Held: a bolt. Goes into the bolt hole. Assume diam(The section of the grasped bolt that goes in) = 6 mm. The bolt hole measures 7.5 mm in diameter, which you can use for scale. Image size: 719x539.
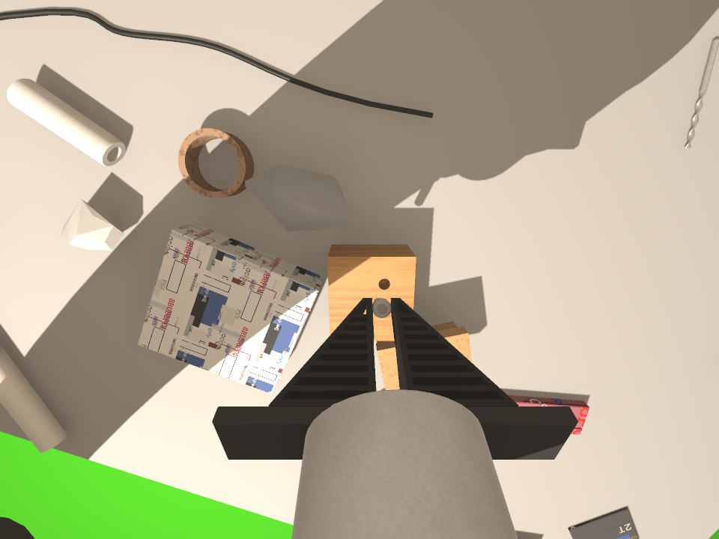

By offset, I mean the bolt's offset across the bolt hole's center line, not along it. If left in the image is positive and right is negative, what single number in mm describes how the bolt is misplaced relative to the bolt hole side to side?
+5.9 mm

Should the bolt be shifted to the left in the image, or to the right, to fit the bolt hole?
It should be shifted to the right.

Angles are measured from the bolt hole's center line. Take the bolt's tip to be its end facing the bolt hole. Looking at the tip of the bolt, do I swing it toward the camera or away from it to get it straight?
Toward

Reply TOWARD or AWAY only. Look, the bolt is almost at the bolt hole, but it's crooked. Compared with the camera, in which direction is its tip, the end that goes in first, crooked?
AWAY

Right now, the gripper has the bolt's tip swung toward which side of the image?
Left

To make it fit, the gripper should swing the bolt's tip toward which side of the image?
Right
